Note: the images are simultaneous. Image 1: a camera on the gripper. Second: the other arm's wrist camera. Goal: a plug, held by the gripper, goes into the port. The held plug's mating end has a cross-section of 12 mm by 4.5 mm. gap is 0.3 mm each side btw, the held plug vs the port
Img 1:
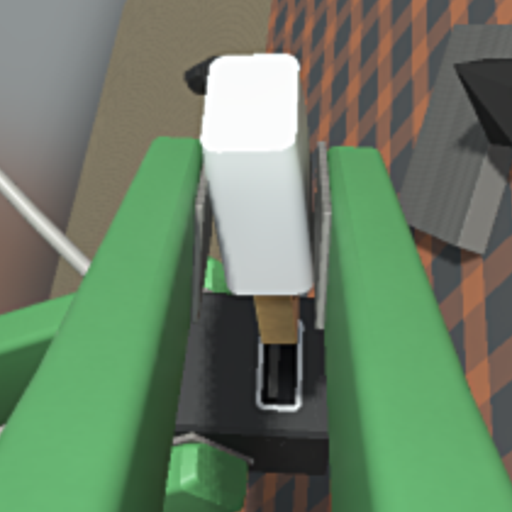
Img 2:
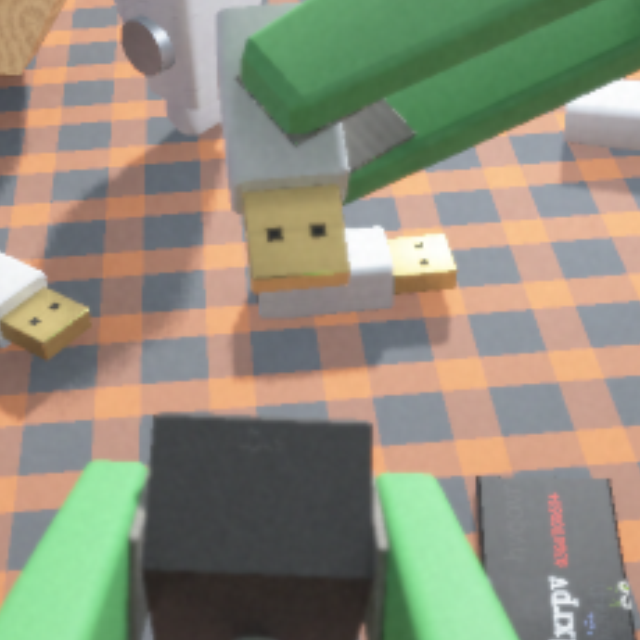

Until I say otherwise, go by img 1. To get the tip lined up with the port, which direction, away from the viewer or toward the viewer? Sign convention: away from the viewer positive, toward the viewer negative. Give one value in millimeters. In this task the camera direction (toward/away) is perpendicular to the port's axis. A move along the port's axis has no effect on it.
+4
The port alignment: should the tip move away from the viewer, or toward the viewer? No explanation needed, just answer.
Away
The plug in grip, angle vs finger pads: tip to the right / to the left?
Right
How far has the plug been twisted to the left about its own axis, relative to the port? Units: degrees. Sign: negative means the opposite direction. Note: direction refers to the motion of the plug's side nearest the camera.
0
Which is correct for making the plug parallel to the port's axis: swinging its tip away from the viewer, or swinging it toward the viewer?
Away
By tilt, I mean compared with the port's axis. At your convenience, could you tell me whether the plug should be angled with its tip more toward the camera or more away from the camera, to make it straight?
Away
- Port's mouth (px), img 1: (280, 362)
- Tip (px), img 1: (281, 302)
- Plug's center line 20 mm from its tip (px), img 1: (266, 203)
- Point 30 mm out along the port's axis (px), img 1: (288, 266)
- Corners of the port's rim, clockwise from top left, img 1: (264, 320), (298, 322), (296, 406), (260, 404)
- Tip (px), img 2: (301, 282)
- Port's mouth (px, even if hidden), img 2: (261, 499)
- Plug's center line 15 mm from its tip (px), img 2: (287, 173)
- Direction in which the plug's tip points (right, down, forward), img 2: [0.10, 0.90, -0.42]
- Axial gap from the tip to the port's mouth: 28 mm
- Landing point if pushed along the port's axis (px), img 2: (296, 498)
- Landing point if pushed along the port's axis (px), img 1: (274, 388)
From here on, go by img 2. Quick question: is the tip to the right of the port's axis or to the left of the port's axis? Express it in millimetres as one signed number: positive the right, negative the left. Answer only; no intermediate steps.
+4
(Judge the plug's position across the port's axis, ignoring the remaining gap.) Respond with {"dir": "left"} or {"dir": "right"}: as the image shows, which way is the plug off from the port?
{"dir": "right"}
